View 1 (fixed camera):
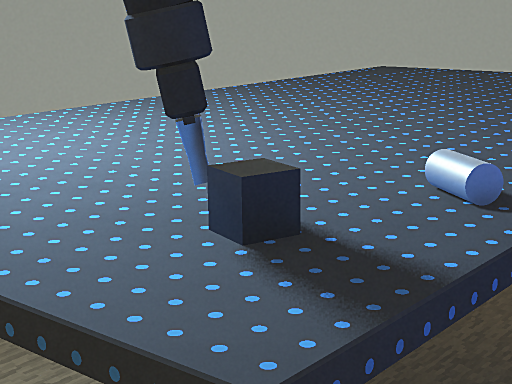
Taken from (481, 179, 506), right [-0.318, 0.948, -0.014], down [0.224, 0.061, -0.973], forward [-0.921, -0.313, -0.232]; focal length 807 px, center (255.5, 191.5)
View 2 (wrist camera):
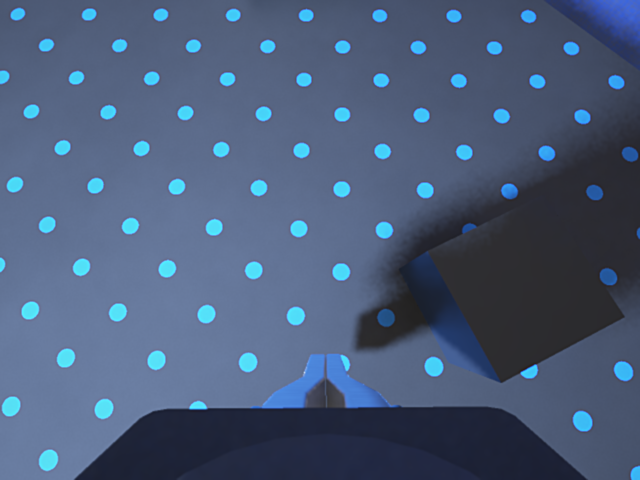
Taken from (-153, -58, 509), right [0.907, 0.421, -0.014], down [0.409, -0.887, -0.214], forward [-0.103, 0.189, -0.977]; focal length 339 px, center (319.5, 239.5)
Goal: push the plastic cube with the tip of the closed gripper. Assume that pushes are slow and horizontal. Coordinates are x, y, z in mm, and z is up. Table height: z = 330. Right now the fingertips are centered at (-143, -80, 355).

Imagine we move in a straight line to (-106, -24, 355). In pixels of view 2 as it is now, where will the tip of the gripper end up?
(453, 288)

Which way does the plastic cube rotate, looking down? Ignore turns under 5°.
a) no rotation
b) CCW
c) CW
c

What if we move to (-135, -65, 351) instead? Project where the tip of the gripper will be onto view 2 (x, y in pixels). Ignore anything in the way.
(356, 347)
